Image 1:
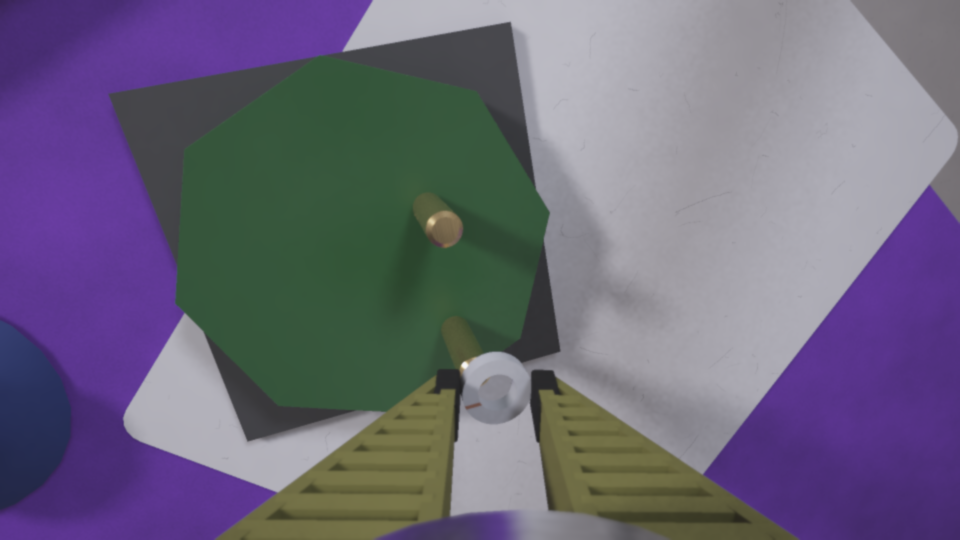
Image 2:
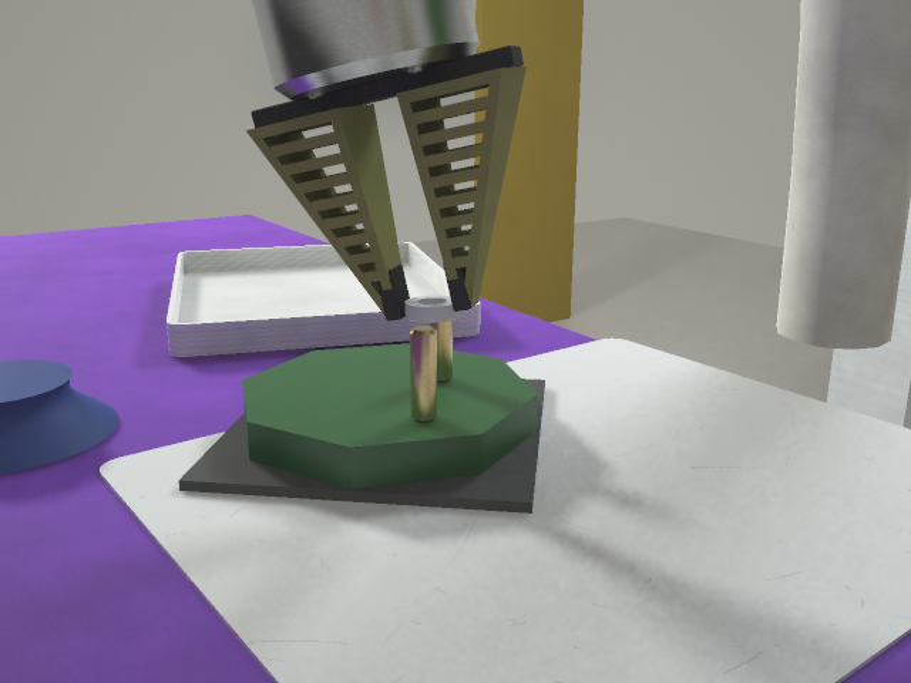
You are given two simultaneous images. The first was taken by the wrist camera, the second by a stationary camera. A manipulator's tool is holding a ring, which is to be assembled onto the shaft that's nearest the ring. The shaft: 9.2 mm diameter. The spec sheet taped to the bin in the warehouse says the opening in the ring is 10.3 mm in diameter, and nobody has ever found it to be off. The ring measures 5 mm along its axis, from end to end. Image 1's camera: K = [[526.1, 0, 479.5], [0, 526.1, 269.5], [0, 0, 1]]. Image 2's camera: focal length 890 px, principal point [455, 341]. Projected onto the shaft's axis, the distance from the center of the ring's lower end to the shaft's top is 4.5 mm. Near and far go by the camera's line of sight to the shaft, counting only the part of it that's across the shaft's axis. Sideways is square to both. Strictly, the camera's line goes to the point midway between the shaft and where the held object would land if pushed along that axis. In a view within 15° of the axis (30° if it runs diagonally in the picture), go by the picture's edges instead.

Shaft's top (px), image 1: [476, 375]
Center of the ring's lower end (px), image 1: [493, 383]
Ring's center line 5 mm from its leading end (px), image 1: [497, 392]
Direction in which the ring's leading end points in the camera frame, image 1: [-0.19, -0.26, 0.95]
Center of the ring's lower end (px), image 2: [432, 316]
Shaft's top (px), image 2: [423, 328]
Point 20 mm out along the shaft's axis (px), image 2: [422, 270]
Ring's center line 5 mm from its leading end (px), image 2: [432, 301]
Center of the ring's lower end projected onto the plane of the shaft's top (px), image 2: [432, 329]
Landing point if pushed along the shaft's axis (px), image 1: [489, 375]
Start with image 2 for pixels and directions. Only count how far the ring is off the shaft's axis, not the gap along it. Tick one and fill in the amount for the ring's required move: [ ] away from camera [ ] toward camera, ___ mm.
Away from camera, 2 mm
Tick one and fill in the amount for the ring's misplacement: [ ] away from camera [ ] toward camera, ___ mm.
Toward camera, 2 mm
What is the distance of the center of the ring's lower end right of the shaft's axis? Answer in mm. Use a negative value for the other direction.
3
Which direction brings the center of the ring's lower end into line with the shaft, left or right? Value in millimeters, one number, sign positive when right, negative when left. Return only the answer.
-3
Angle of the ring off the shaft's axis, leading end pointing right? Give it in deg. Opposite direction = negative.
1
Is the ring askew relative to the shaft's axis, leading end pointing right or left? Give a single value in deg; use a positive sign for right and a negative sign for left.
1
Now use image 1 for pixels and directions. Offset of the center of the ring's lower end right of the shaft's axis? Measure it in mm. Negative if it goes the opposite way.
3
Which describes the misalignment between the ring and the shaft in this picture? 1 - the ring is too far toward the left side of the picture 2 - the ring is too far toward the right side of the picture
2
